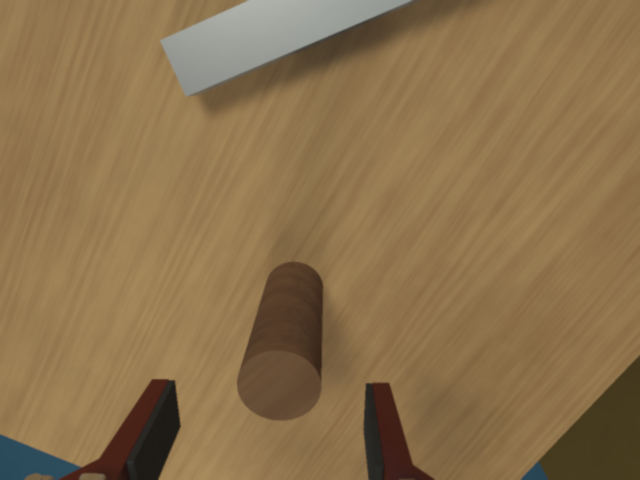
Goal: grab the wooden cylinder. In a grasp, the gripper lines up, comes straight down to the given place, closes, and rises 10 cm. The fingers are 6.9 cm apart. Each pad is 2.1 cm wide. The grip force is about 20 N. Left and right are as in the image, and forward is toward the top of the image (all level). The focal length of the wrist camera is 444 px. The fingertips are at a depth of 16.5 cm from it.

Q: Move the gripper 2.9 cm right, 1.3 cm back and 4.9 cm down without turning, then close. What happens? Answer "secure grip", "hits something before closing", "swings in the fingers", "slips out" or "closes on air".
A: hits something before closing

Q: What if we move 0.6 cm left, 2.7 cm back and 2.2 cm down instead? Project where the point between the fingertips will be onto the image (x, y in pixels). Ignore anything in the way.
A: (265, 421)

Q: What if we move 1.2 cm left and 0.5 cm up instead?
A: (236, 413)
